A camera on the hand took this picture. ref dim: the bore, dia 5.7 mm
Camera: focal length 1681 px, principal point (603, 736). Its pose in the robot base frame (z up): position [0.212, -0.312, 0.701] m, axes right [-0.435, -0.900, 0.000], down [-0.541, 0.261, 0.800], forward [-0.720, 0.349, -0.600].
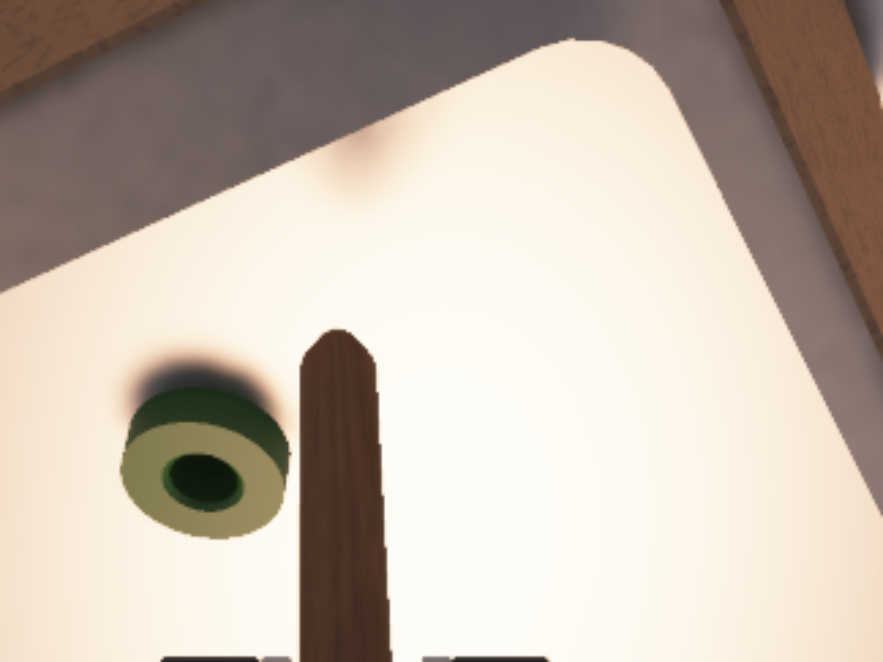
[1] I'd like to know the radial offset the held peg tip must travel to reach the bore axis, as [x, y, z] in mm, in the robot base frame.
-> [-10.3, 20.5, 0.0]

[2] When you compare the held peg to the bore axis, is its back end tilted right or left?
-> right

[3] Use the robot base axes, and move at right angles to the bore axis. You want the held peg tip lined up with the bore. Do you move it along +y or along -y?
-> +y

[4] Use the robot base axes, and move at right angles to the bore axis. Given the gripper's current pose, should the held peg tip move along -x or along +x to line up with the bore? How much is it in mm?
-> 10 mm -x

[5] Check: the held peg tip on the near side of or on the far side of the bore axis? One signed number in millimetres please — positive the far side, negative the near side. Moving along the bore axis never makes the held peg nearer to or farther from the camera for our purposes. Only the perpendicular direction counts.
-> -21

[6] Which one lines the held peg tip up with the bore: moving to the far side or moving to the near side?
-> far side

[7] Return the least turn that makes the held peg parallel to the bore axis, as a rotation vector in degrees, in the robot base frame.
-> [-10, -4, 0]

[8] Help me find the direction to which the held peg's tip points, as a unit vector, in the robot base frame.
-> [-0.08, 0.18, -0.98]

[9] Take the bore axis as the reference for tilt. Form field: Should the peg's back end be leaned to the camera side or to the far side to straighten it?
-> The back end should be leaned 10° to the far side.

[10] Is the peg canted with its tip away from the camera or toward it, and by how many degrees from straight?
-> Tip away from the camera, 10°
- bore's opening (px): (203, 483)
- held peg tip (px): (338, 346)
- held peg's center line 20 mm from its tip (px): (341, 511)
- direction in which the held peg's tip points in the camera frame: [-0.12, -0.70, 0.71]
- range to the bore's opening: 14.5 cm

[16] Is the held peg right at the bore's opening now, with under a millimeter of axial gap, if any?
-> no
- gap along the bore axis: 4 mm
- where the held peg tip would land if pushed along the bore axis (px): (343, 307)
